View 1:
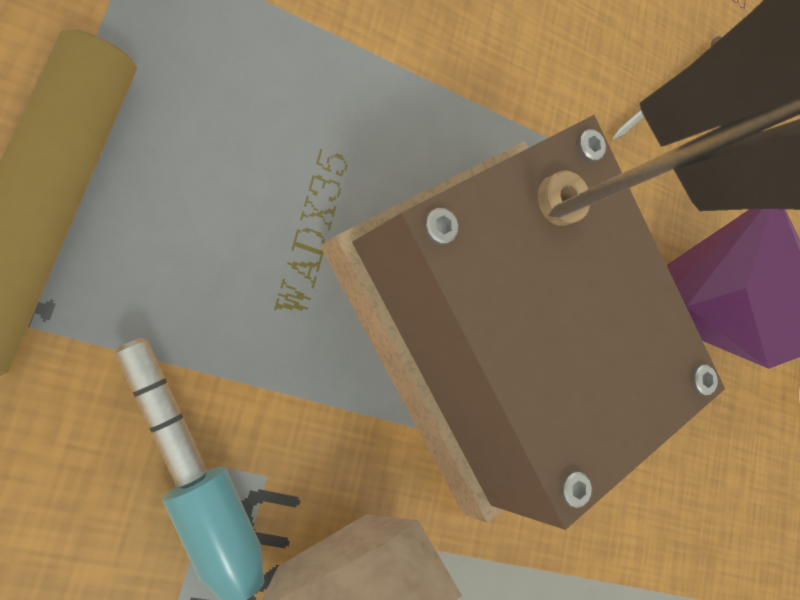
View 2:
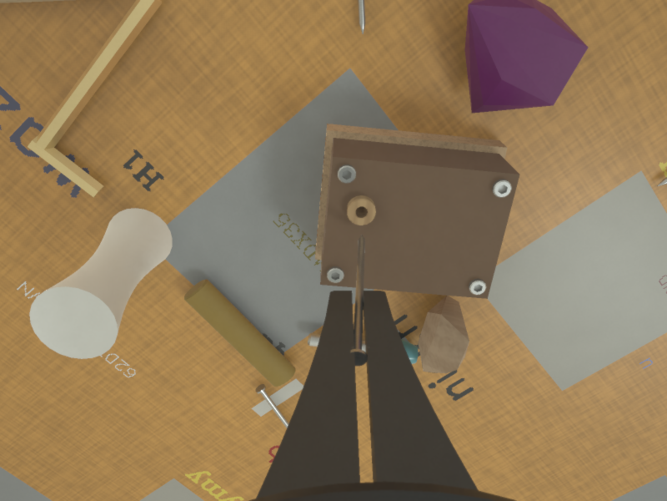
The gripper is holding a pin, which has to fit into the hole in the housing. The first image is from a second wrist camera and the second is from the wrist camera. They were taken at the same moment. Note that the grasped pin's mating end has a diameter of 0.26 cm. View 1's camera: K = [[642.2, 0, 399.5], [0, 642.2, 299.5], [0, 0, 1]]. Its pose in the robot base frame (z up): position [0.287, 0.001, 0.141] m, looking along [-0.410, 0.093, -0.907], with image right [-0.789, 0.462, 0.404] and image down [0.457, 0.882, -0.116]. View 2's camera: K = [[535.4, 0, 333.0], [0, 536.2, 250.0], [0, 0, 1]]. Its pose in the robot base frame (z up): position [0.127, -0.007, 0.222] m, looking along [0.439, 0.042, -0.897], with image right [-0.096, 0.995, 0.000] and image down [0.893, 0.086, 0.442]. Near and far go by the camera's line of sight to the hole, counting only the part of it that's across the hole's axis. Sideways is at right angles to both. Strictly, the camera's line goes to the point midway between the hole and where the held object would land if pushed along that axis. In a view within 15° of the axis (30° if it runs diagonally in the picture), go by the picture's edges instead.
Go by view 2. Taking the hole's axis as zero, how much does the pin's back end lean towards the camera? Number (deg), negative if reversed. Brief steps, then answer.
If it were straight, the pin would be seen about 25° from end-on
It's seen about 33° from end-on
Its back end leans 33 - 25 = 8° away from the camera, so its tip points towards the camera
=> -8
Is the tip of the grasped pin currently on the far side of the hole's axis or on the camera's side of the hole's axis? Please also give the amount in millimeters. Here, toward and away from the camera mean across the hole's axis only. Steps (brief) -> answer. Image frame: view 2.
View 2: tip at (362, 234), hole at (361, 212)
View 1: tip at (549, 215), hole at (570, 195)
Let g be the gap along the axis, d the offset away from view 2's camera, and s the offset to the right in view 2
s ≈ -0.8 mm
In view 2 it looks 8.1 mm out along the axis: 0.38 g + 0.92 d = 8.1
In view 1 it looks -4.9 mm out along the axis: 0.67 g - 0.7 d + 0.24 s = -4.9
Solving: g = 1.5 mm, d = 8.2 mm
=> Far side, 8.2 mm
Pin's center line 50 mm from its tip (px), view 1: (756, 121)
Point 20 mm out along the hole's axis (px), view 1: (646, 164)
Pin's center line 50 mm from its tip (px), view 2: (358, 328)
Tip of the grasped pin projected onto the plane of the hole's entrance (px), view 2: (361, 233)
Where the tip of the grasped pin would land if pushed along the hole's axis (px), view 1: (544, 217)
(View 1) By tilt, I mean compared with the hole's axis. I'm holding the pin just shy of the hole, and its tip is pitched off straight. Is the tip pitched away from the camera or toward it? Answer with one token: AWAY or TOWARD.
AWAY
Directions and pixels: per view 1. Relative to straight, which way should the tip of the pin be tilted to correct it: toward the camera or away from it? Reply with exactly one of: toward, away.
toward
